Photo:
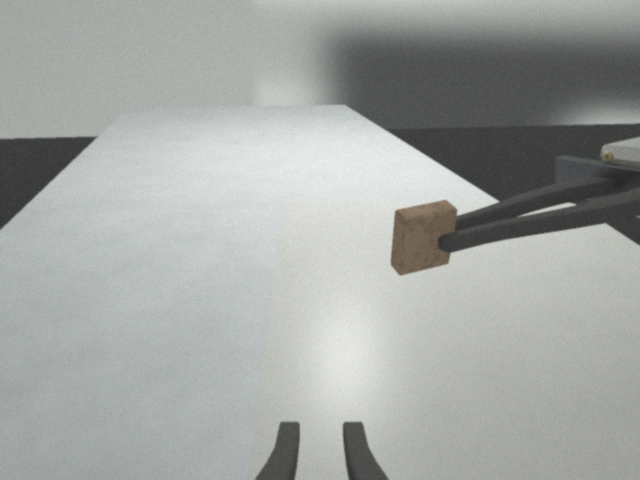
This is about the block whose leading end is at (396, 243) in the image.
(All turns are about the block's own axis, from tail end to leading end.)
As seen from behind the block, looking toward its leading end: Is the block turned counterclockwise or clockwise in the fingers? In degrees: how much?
17° counterclockwise

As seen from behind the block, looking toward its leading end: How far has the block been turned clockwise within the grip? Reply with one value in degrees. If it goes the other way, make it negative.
-17

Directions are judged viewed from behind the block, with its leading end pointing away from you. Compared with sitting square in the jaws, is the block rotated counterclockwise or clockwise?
Counterclockwise
